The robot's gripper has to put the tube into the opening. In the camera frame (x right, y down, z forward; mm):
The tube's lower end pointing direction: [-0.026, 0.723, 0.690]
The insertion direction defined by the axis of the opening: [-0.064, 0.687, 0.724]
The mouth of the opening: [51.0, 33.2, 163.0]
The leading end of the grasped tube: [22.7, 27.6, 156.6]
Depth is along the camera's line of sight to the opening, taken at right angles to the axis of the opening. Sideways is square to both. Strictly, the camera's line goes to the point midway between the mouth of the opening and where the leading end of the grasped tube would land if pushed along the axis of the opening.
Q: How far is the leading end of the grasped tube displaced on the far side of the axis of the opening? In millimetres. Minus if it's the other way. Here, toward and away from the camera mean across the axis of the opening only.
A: -13.5
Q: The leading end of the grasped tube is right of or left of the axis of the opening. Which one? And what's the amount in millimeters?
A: Left, 25.4 mm
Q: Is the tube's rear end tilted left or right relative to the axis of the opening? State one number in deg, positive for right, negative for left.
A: -3
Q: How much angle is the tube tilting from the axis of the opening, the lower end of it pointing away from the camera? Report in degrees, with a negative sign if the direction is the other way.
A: -2
